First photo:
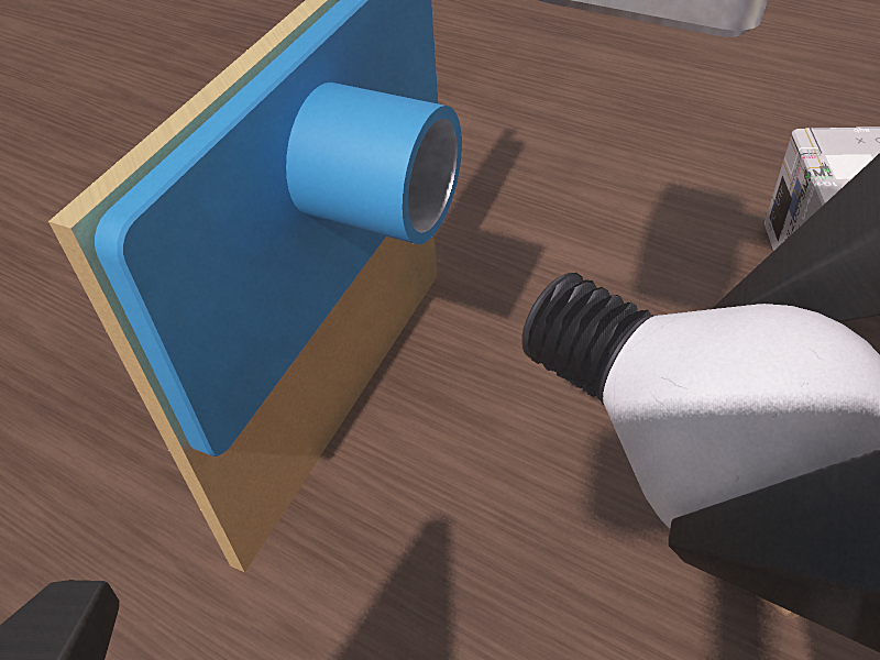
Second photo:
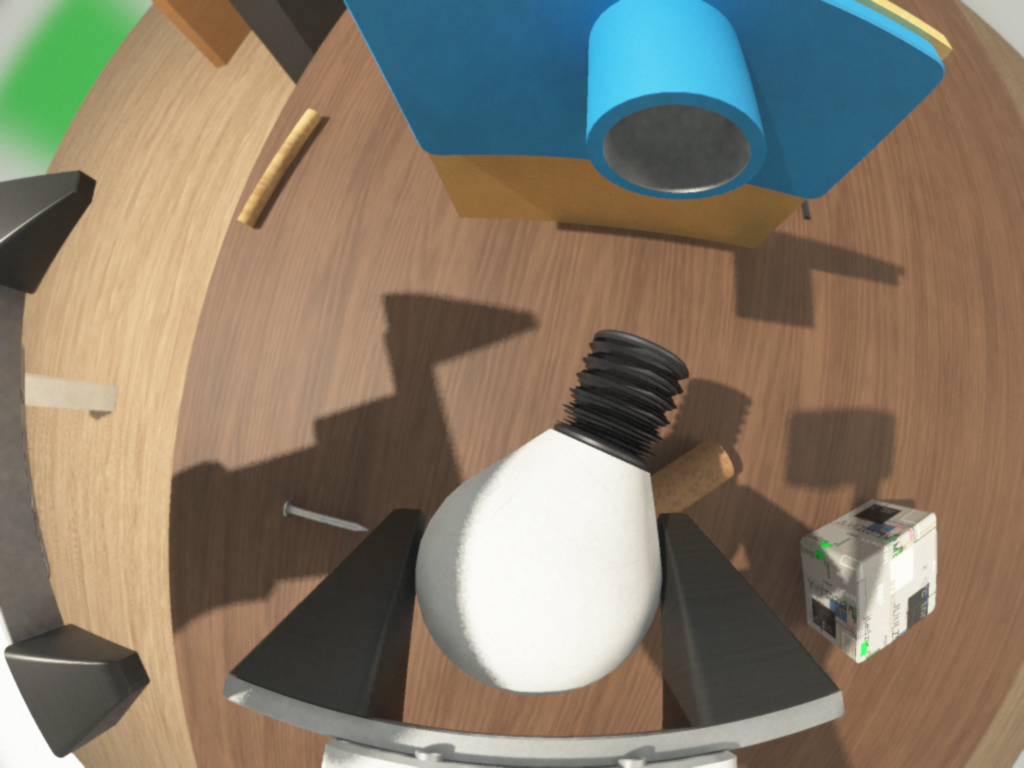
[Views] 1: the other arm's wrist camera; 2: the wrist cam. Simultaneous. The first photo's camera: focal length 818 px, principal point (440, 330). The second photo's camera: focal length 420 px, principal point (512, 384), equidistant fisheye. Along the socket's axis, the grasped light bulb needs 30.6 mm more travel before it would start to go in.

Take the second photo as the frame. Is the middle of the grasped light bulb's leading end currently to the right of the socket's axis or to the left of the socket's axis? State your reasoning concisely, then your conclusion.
Leading end at (642, 352), socket at (676, 154)
Gap along the axis ≈ 30.6 mm
Pushed straight in, it lands at (646, 237)
Its miss has a component of 32.3 px left
Scale that way ≈ 4.47 px/mm
Offset = 32.3 / 4.47 = 7.2 mm
=> left
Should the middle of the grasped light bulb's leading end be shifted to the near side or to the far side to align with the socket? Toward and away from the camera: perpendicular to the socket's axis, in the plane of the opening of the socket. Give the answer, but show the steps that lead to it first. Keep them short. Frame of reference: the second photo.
The second photo: leading end at (642, 352), socket at (676, 154)
The first photo: leading end at (550, 314), socket at (433, 176)
Let g be the gap along the axis, d the offset away from the second photo's camera, and s the offset to the right in the second photo
s ≈ -7.2 mm
In the second photo it looks 46.2 mm out along the axis: 0.8 g + 0.6 d + 0.03 s = 46.2
In the first photo it looks 27.7 mm across the axis (down is positive): 0.6 d - 0.8 s = 27.7
Solving: g = 30.6 mm, d = 36.6 mm
=> near side
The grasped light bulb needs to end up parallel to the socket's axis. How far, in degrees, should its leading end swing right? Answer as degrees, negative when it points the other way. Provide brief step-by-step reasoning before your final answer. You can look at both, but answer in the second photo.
Leading end at (642, 352)
50 mm back along its center line: (556, 541)
If it were straight, that would be at (619, 555)
The difference has a component of 62.3 px left
At about 4.08 px/mm, that's 62.3 / 4.08 = 15.3 mm
Its back end leans asin(15.3 / 50) = 18° that way, so its leading end points right
=> -18
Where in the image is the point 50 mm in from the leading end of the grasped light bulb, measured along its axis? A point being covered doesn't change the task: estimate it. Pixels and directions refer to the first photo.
(722, 412)
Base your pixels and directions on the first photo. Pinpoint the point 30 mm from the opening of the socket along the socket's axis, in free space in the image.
(553, 204)
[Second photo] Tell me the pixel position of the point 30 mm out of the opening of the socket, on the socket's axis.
(681, 309)
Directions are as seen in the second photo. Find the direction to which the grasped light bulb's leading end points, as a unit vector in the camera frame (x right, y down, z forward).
[0.42, -0.91, 0.06]
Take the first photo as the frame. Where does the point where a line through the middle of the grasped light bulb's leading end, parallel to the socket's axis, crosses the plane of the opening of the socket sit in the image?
(444, 284)
